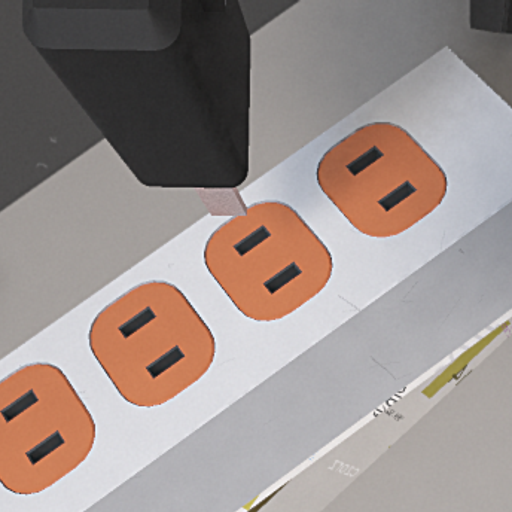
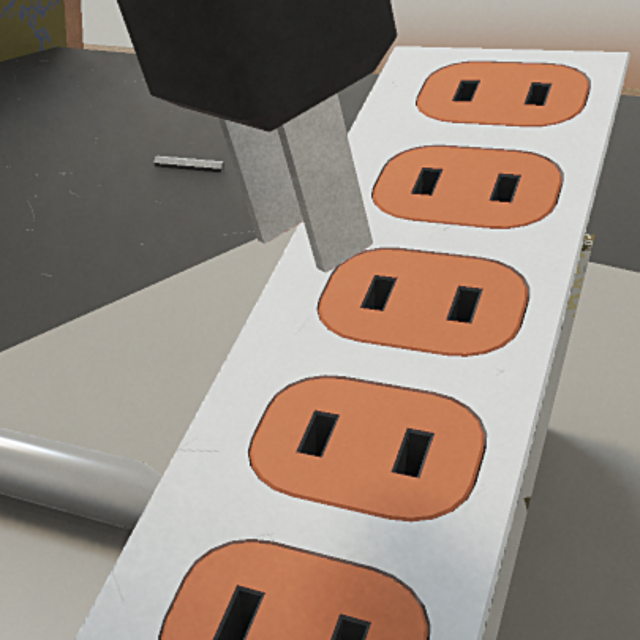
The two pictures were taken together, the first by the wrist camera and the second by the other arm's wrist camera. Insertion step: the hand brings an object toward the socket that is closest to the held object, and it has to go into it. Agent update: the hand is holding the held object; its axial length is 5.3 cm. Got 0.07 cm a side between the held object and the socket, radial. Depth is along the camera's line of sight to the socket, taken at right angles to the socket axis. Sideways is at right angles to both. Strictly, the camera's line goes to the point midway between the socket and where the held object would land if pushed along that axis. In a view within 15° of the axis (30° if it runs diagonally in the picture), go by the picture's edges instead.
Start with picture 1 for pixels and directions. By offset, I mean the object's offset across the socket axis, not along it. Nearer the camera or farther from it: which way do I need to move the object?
Farther from it.
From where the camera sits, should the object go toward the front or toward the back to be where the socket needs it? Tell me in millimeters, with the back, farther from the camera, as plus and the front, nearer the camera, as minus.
+6.9 mm
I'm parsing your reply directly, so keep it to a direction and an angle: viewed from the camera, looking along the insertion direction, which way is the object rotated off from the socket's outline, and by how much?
clockwise 38°
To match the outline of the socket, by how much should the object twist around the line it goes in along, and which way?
Anticlockwise, 38°.
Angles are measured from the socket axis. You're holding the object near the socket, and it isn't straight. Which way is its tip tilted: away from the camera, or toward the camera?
away
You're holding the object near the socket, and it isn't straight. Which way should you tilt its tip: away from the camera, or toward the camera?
toward
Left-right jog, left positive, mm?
1.0 mm
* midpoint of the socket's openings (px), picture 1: [267, 259]
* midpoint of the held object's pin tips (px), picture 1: [230, 177]
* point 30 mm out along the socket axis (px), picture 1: [212, 155]
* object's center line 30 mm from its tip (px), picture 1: [170, 62]
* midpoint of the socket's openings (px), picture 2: [364, 442]
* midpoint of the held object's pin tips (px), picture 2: [313, 244]
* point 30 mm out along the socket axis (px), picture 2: [375, 257]
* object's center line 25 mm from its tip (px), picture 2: [250, 23]
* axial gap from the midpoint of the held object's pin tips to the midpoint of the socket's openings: 30.6 mm
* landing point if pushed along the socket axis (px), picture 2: [313, 431]
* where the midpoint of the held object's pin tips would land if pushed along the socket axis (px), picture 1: [283, 280]
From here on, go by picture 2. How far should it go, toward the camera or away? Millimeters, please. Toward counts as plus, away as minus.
+2.0 mm
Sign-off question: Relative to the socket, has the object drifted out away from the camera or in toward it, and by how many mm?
Out away from the camera, 2.0 mm
